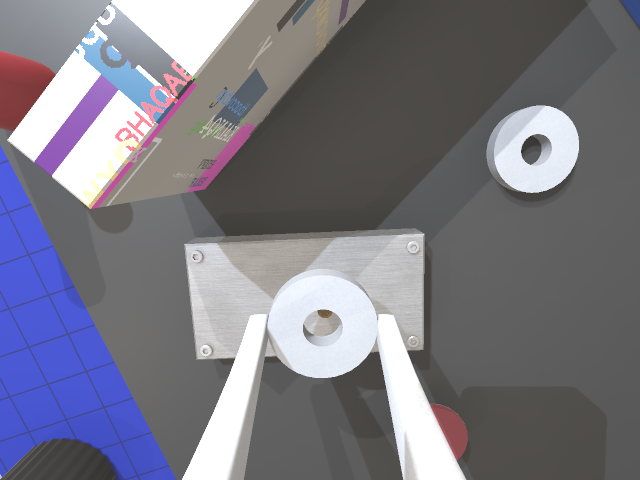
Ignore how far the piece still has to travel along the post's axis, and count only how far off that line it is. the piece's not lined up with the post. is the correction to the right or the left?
to the right
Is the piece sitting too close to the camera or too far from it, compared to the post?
Too close
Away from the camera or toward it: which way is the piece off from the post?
toward
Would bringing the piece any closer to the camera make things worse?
Yes
